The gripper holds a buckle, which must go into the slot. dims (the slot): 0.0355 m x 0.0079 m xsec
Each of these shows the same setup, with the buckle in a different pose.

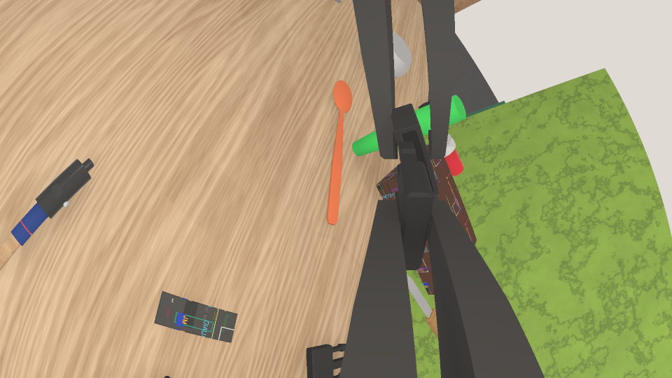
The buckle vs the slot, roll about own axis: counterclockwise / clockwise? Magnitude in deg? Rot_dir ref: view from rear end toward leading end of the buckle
Clockwise, 20 deg
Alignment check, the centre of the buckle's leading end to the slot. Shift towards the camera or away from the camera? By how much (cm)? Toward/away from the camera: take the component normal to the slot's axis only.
Towards, 0.12 cm
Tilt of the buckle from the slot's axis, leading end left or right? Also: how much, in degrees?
0 deg
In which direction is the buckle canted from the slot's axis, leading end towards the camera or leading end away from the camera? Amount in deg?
0 deg
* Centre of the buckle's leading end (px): [403, 170]
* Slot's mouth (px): [418, 165]

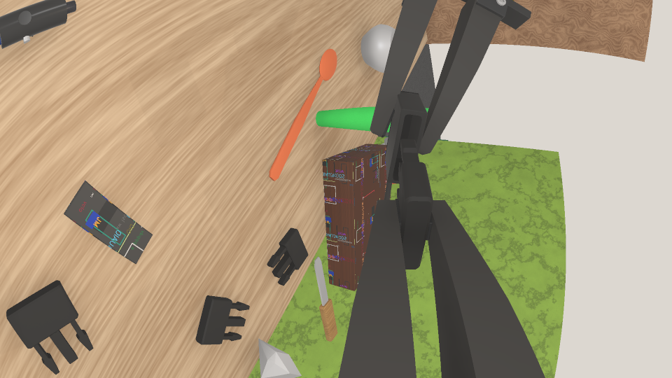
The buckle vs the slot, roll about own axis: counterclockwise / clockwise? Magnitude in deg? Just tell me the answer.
Counterclockwise, 7 deg
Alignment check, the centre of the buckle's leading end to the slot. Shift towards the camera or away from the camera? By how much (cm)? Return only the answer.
Towards, 0.61 cm
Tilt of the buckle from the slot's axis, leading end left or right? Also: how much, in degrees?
Right, 2 deg
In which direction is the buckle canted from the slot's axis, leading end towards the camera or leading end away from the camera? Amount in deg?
Towards, 2 deg
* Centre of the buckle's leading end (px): [405, 168]
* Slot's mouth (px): [406, 149]
